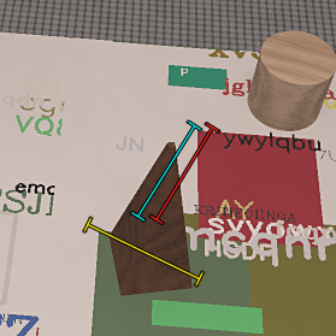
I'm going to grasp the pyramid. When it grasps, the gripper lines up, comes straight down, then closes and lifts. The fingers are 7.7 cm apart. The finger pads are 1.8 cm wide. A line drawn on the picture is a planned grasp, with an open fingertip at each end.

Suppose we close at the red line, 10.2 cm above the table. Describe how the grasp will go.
It slips out as the fingers close.
